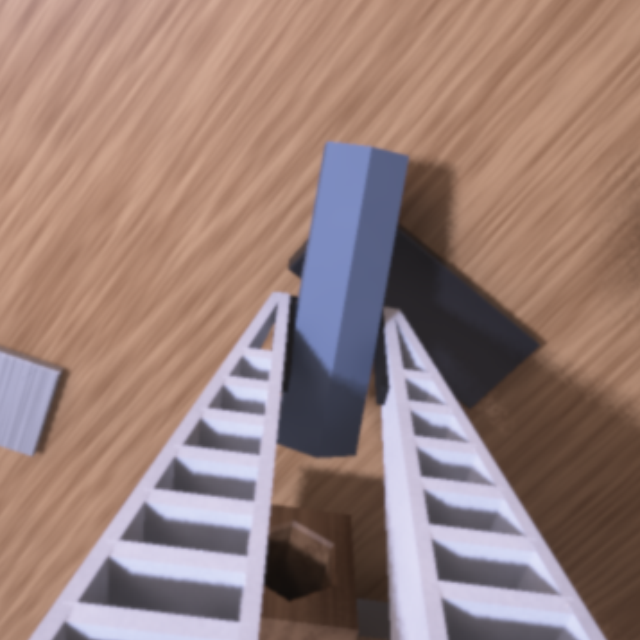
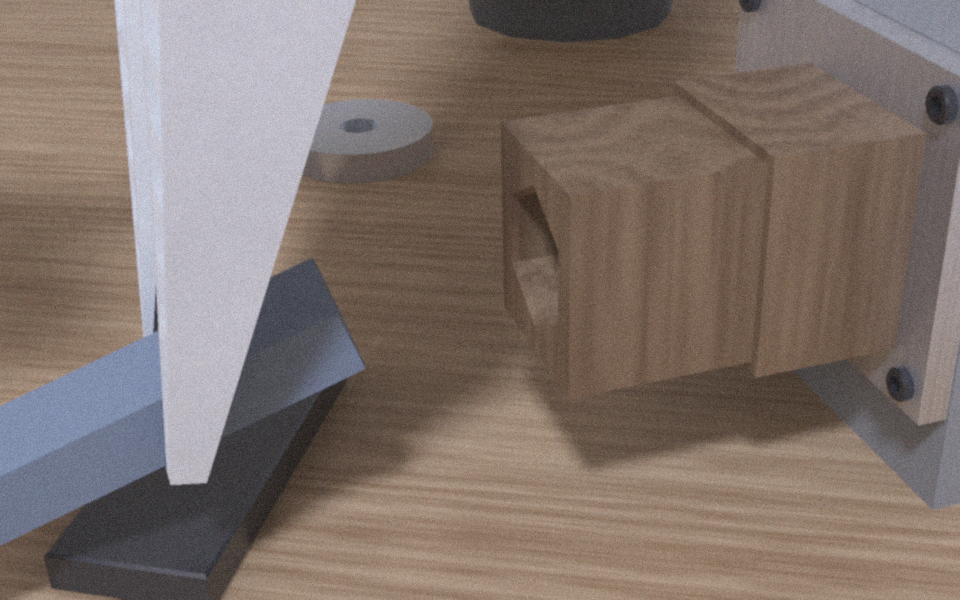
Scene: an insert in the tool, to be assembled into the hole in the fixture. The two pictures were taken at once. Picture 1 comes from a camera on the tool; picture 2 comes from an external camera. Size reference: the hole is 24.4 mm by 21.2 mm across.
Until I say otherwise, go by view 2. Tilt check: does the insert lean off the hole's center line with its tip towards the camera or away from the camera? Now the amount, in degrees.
towards, 10°

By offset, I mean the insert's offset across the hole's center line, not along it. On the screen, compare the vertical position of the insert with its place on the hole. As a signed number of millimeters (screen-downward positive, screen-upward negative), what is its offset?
+3.5 mm

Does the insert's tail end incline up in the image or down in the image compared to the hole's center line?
down

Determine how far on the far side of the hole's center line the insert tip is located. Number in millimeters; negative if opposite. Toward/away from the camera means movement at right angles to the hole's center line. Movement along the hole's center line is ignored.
2.5
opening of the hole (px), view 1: (291,558)
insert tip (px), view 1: (314,441)
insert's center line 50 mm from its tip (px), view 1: (348,244)
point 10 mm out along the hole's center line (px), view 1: (297,528)
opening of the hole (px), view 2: (533,257)
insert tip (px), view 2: (339,312)
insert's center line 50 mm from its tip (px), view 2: (60,446)
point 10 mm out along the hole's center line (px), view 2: (477,266)
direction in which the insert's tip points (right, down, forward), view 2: [0.90, -0.43, 0.07]
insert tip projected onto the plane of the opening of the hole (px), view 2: (533,278)
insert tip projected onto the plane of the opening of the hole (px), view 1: (293,545)
